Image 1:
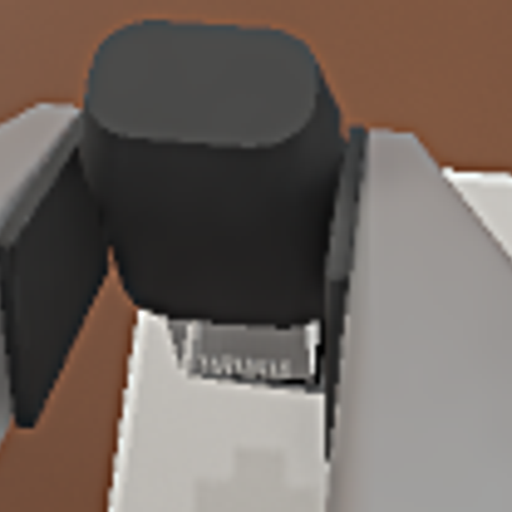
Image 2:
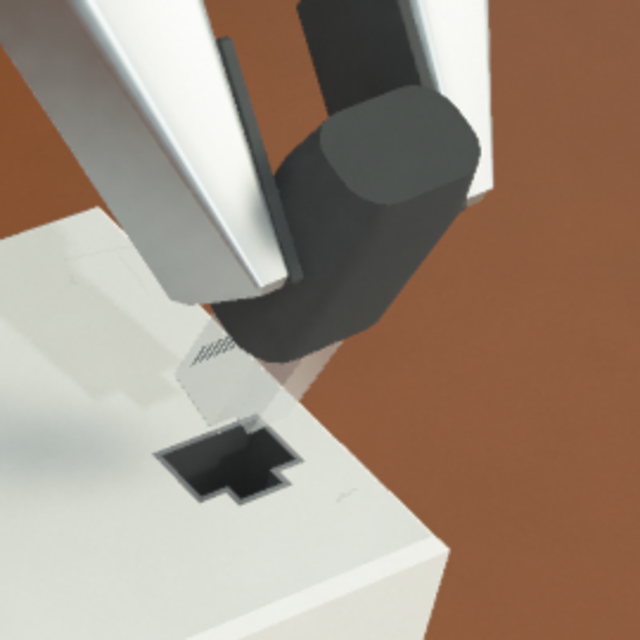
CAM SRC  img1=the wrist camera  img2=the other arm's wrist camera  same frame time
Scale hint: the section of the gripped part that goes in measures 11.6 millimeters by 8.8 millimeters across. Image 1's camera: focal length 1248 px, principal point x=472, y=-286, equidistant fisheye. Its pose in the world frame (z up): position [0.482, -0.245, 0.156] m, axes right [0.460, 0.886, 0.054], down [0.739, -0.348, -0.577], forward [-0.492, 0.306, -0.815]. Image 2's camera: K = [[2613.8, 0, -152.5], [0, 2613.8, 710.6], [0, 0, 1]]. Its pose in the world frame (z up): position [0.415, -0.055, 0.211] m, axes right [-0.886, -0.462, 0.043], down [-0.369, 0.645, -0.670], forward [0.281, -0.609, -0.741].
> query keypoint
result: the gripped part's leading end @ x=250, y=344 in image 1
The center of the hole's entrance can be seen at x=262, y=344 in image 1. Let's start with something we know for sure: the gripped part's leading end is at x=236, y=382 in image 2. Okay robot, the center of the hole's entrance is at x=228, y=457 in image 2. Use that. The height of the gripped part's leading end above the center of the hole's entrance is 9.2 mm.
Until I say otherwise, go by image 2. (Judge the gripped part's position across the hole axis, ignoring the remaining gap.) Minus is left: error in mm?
-0.8 mm
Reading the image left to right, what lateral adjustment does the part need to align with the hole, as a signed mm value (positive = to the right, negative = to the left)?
+0.8 mm
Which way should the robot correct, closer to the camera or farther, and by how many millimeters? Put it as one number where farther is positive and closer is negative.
-0.7 mm
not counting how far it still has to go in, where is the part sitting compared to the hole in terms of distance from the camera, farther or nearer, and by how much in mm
farther, 0.7 mm
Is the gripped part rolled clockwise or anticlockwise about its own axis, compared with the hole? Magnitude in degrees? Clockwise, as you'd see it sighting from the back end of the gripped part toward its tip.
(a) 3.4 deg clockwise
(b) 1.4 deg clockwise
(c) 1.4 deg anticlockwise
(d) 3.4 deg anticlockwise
d
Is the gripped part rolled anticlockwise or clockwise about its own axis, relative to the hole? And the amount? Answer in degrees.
Anticlockwise, 3.4 deg
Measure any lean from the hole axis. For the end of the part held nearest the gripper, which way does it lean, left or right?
right
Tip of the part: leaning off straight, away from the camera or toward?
Away
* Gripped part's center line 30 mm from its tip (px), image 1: x=214, y=158
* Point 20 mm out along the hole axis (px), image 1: x=236, y=318
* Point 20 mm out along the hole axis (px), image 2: x=260, y=303
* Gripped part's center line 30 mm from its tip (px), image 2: x=359, y=204
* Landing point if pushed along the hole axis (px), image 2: x=222, y=451
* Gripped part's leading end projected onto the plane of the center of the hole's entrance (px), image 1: x=261, y=355
